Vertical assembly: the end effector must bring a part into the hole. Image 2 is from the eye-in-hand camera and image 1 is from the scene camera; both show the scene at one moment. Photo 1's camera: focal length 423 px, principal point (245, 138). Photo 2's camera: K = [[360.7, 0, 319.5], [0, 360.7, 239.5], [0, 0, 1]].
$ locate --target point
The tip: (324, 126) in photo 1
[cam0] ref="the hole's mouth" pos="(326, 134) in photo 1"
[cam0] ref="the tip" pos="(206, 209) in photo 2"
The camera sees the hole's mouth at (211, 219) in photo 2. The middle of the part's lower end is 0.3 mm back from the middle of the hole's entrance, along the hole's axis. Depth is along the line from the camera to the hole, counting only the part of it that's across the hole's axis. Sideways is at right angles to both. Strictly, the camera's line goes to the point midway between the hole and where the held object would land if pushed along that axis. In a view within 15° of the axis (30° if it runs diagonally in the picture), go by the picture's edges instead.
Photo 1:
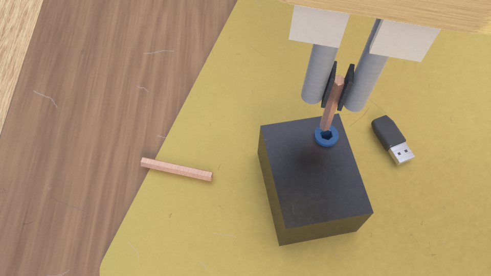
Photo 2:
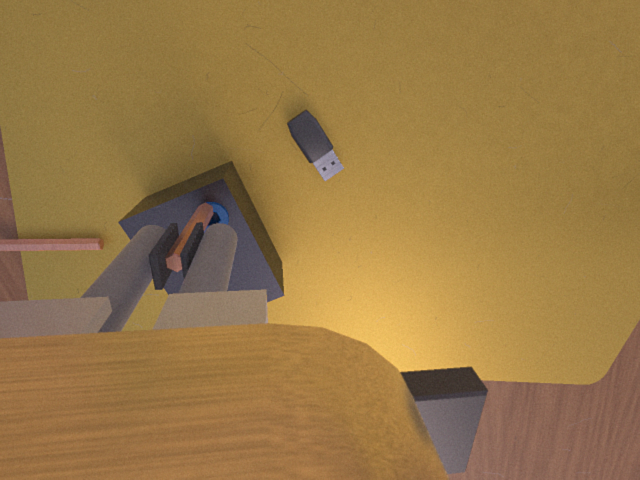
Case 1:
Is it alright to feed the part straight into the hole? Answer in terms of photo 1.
No. Turn the part 22.4 deg anticlockwise, as seen from its tail end. Shift the part 3 mm to the right and 4 mm toward the viewer. Then slide it straight in.
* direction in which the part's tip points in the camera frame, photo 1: [0.01, 0.47, 0.88]
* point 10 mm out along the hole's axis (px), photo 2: (207, 227)
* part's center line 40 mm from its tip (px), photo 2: (181, 252)
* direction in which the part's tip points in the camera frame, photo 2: [-0.08, -0.42, 0.90]
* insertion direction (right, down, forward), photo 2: [-0.12, -0.40, 0.91]
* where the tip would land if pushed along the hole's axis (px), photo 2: (206, 209)
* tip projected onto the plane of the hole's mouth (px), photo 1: (324, 127)
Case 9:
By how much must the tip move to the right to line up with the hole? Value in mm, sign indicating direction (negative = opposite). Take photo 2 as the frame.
4
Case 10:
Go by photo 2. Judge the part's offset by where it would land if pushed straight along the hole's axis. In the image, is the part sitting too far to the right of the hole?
No
